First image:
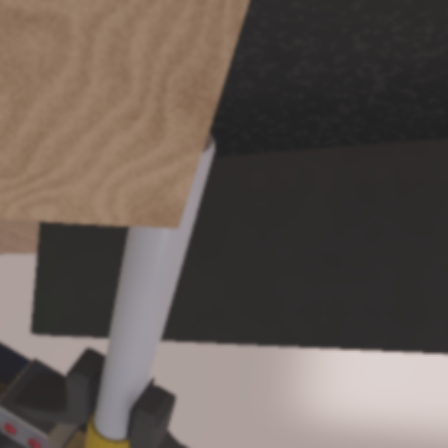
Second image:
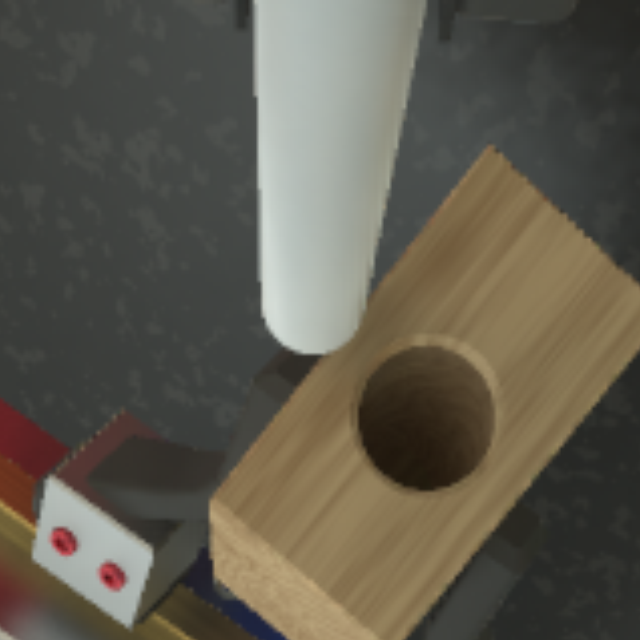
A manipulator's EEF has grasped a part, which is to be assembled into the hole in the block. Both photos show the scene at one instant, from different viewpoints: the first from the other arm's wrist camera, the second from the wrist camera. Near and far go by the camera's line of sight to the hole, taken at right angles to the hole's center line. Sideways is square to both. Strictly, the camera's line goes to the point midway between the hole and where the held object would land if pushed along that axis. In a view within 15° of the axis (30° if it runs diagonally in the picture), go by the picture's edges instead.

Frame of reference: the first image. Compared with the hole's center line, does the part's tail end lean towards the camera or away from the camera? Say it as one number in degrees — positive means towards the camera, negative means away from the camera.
+1
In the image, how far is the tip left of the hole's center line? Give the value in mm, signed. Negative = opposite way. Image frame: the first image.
-14
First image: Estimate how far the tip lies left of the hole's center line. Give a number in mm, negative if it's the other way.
-14
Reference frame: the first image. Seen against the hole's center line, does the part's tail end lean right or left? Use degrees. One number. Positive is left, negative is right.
-2
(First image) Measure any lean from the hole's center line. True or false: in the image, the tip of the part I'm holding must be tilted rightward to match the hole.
True
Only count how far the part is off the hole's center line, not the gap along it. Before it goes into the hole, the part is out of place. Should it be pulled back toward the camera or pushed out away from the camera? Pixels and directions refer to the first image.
Pulled back
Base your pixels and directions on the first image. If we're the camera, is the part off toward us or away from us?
away from us
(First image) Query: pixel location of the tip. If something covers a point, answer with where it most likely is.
(181, 135)
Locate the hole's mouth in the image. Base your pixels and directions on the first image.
(76, 128)
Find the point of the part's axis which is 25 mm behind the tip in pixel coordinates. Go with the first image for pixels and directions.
(150, 268)
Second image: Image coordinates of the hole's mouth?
(428, 416)
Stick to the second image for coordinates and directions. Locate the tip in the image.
(313, 303)
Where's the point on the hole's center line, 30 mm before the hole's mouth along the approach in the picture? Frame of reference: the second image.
(492, 305)
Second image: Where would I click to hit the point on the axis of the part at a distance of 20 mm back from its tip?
(321, 211)
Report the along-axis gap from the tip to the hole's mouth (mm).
0
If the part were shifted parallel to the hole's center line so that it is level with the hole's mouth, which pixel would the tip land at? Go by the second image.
(312, 304)
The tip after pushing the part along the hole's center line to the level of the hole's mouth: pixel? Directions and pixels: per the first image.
(182, 133)
